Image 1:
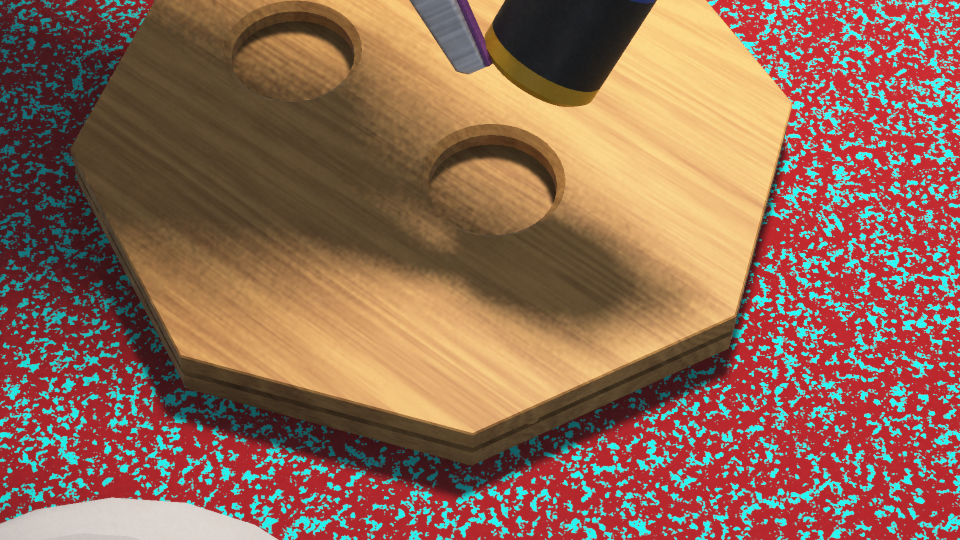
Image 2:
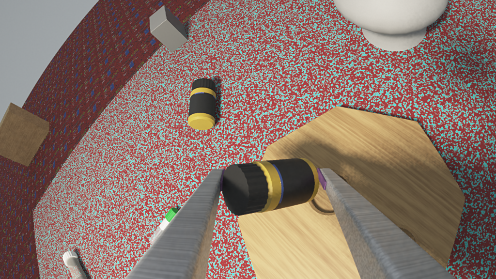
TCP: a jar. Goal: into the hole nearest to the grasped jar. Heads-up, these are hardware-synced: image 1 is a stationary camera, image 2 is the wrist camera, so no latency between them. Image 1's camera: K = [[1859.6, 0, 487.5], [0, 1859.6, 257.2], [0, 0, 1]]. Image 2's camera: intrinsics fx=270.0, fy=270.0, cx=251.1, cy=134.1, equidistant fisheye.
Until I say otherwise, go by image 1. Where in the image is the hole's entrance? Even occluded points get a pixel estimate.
[492, 178]

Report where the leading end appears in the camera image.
[535, 73]

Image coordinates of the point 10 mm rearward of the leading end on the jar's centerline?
[556, 38]

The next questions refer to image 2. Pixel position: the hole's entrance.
[329, 192]

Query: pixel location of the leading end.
[304, 180]

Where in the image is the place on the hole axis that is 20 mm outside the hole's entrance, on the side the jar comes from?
[323, 186]

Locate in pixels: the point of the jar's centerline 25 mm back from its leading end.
[274, 184]

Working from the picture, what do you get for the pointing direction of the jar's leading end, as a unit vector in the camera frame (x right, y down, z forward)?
[0.82, 0.00, 0.57]

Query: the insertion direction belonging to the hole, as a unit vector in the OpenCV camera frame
[0.45, 0.38, 0.81]

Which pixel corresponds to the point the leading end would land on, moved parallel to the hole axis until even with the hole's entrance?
[318, 191]

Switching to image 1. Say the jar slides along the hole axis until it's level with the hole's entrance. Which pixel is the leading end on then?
[528, 180]

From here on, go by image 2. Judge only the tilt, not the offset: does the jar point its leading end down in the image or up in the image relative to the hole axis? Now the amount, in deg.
14.2° up

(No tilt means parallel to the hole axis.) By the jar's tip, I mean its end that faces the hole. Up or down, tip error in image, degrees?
Up 14.2°

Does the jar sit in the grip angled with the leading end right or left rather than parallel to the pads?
right

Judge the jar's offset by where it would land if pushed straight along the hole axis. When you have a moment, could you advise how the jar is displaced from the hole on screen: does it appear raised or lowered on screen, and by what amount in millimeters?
Raised, 1.6 mm

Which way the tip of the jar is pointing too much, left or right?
It points too much to the right.

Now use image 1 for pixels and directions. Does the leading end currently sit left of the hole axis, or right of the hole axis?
right
